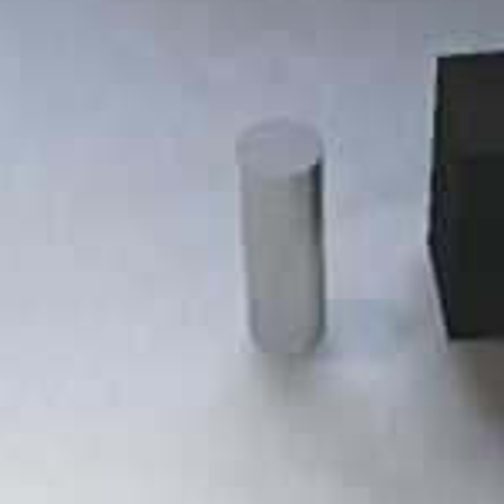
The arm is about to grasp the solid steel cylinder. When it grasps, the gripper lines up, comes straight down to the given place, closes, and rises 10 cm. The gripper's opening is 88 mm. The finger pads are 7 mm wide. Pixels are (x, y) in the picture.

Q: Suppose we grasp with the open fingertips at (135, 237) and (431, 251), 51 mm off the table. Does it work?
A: No.
